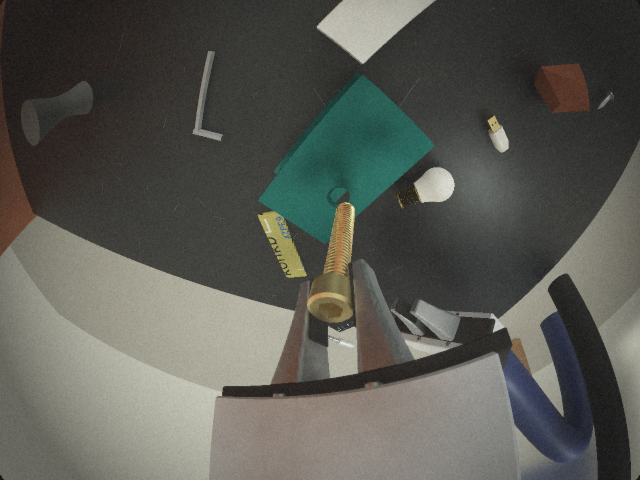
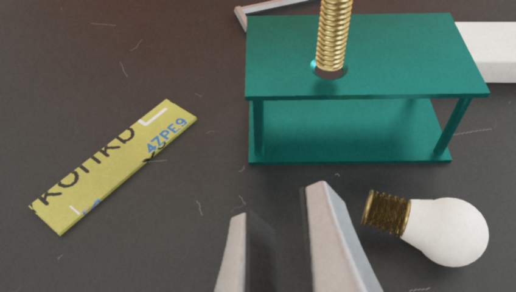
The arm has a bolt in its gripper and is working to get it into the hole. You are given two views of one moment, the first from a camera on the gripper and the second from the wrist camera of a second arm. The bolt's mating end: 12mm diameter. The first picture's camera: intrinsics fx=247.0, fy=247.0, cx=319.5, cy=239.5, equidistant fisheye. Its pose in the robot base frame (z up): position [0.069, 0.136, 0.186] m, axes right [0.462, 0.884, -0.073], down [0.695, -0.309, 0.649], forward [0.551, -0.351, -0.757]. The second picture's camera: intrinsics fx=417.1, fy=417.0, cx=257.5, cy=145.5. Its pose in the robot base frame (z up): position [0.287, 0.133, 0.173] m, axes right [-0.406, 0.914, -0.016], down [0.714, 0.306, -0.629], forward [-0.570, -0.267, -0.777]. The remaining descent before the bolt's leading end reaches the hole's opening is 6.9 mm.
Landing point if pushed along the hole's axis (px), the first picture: [345, 204]
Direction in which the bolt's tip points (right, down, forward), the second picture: [0.01, 0.71, 0.70]
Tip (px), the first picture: [345, 210]
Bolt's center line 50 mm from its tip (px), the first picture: [337, 263]

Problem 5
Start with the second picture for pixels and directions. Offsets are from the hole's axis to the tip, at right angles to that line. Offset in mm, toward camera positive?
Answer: 6.2 mm

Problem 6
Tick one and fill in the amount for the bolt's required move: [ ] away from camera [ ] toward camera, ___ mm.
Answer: Away from camera, 6.2 mm
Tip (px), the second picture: [328, 64]
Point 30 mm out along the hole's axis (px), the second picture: [338, 7]
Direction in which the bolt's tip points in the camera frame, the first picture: [0.16, -0.59, 0.79]
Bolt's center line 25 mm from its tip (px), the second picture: [335, 8]

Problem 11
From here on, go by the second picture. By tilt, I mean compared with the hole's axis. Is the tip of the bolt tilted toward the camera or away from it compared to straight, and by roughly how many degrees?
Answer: Toward the camera, 6°
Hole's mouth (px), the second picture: [329, 67]
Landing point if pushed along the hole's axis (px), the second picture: [327, 76]
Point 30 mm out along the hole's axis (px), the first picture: [339, 225]
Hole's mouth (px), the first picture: [340, 197]
